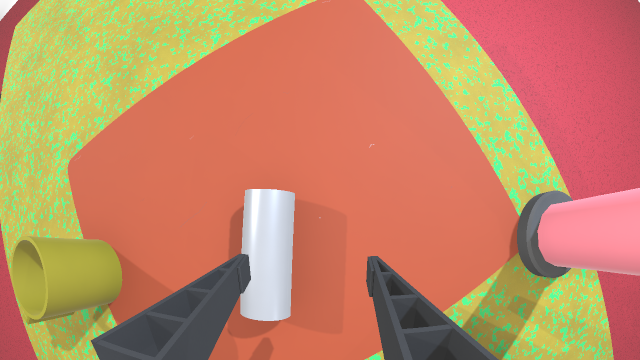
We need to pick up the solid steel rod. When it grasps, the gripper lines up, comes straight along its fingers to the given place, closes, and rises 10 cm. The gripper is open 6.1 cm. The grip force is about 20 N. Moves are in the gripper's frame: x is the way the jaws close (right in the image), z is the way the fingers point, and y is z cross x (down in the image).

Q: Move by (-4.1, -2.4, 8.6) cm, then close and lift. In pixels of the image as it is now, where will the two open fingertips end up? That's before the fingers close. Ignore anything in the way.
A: (228, 190) and (302, 190)

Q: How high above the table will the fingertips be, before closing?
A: 3.3 cm

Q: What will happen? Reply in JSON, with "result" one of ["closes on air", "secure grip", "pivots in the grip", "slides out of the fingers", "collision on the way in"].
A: {"result": "slides out of the fingers"}

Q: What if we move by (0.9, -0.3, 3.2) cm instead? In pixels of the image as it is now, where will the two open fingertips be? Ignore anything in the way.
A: (276, 240) and (375, 241)

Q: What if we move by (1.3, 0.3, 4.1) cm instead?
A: (286, 243) and (380, 243)
